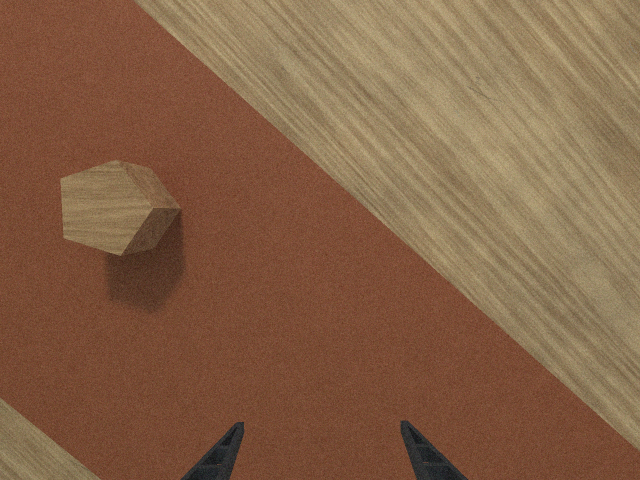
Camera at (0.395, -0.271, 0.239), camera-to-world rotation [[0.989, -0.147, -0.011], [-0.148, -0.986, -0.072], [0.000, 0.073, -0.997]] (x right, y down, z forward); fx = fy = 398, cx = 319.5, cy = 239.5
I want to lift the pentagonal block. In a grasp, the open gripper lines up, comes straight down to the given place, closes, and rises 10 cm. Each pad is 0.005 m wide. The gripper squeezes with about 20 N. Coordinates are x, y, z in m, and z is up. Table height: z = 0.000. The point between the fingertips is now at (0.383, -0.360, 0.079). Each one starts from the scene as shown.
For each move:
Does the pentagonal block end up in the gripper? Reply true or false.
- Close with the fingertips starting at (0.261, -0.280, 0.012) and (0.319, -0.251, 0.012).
true
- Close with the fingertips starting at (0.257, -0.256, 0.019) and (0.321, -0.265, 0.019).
true
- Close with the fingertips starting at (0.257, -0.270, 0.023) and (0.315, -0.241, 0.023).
true
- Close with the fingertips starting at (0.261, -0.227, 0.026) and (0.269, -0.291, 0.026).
false
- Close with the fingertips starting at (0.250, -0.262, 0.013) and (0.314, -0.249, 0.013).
true
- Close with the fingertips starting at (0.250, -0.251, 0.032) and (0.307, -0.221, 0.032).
false
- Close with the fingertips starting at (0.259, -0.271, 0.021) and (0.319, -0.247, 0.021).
true
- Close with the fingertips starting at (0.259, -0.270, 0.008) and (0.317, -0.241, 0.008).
true
